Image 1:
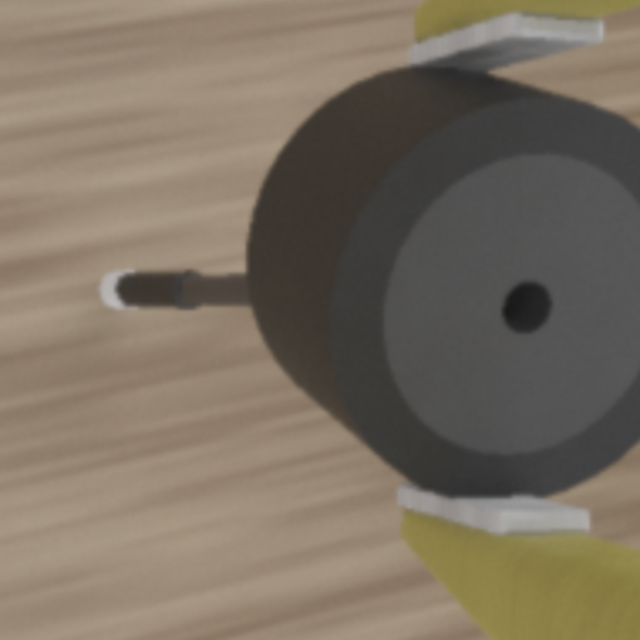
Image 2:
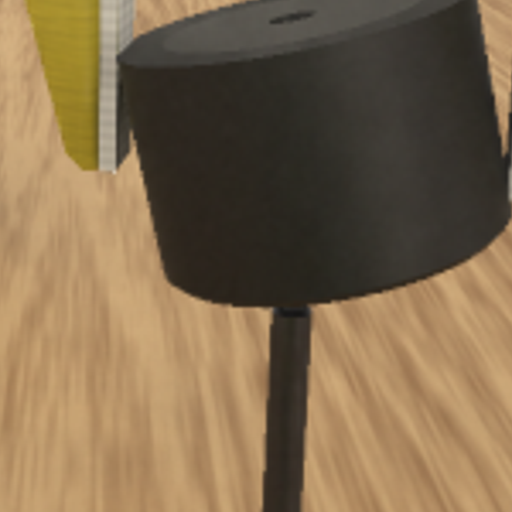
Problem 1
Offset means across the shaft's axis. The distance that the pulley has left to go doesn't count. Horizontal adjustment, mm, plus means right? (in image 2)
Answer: -3.6 mm
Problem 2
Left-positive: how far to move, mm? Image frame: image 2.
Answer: 3.6 mm
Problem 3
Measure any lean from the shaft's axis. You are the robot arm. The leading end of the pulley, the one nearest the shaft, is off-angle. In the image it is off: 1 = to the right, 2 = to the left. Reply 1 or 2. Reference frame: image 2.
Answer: 1
